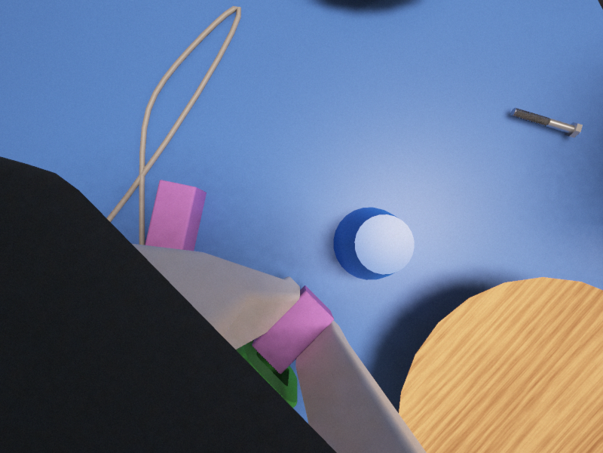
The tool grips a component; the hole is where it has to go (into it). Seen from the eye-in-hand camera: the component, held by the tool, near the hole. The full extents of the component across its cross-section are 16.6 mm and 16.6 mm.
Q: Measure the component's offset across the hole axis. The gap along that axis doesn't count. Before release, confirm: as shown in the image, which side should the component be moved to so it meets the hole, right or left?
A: Right
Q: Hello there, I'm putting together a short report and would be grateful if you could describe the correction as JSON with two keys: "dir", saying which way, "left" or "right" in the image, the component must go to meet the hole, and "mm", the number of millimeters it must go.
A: {"dir": "right", "mm": 4.4}
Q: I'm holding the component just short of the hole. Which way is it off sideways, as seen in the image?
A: Left.
